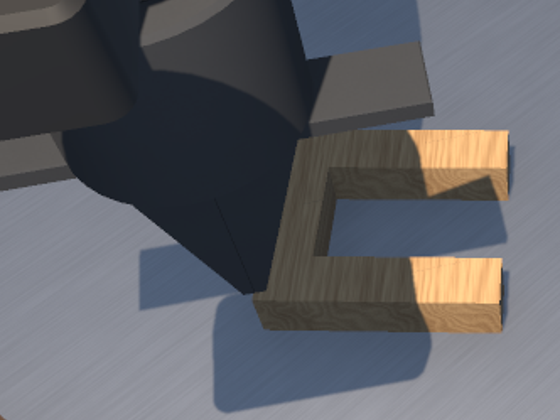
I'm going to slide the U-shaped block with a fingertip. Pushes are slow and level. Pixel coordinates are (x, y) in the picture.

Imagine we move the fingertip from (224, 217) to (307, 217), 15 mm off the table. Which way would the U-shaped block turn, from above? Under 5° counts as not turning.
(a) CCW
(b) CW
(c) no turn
c
